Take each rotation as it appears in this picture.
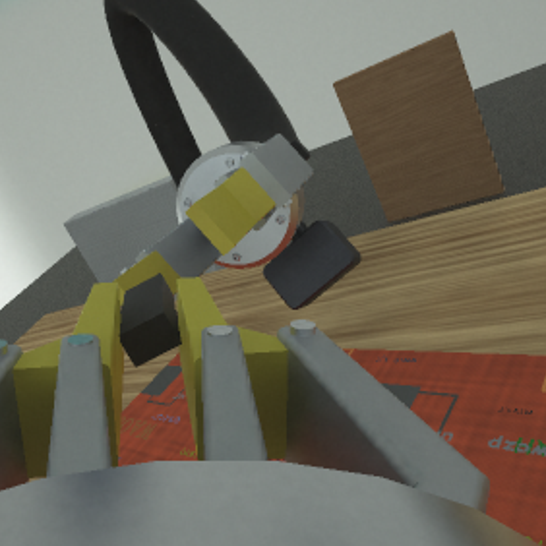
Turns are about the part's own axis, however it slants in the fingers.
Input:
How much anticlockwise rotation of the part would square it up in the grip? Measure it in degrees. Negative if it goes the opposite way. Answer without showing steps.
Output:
-25
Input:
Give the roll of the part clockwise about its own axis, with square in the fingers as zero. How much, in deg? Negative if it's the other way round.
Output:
-25
